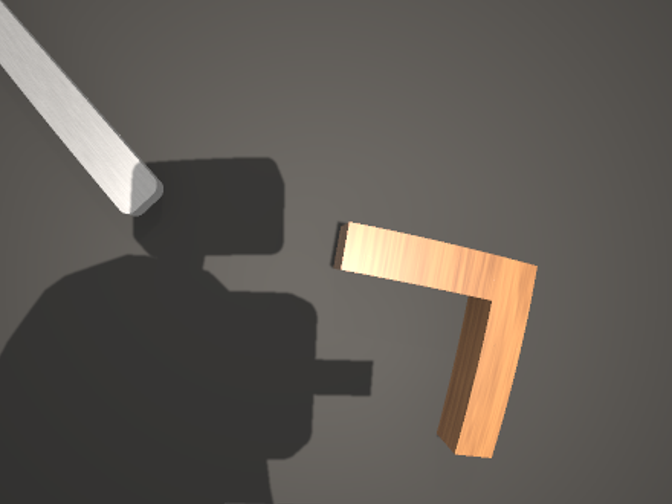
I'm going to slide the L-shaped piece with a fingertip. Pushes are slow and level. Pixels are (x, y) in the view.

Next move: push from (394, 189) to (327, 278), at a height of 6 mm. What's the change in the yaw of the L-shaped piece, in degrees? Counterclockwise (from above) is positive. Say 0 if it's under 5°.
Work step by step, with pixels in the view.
In the view, it goes mostly down.
The center of mass is at (457, 316). Projected to the push's height, it's at (451, 314).
The push's line passes left of the center of mass.
Pushing down, left of the center of mass, turns it counterclockwise.
Answer: 22
